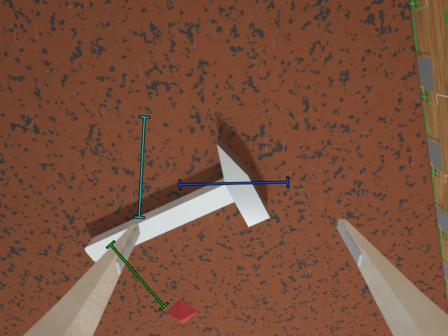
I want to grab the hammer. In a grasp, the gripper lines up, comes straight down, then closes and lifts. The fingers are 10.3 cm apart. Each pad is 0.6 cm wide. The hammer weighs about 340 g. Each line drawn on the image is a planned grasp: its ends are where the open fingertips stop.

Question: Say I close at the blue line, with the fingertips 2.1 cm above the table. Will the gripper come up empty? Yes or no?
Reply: No
